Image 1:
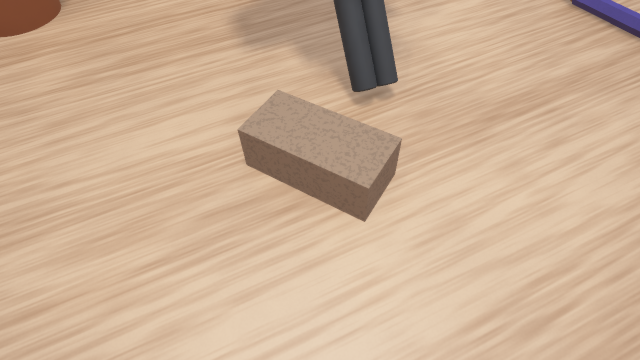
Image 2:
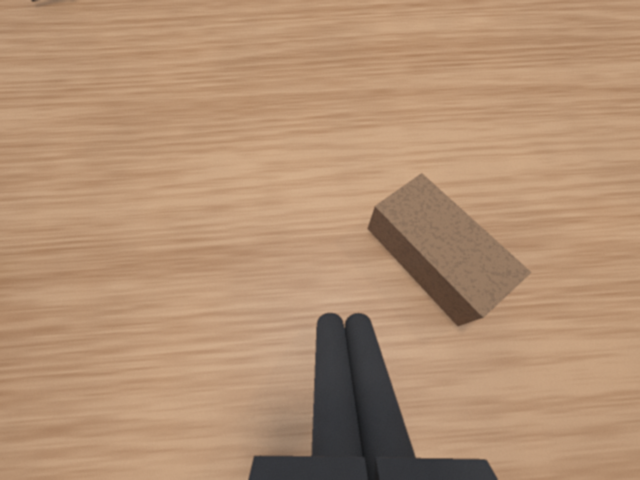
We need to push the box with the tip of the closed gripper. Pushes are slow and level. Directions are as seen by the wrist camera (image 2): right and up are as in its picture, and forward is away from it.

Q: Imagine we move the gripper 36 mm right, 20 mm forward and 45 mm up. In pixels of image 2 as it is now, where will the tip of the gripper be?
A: (413, 224)

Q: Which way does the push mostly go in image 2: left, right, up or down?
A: up

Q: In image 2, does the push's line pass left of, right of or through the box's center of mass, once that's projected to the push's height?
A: Left of it

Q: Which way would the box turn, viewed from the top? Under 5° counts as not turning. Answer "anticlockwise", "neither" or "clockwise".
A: clockwise
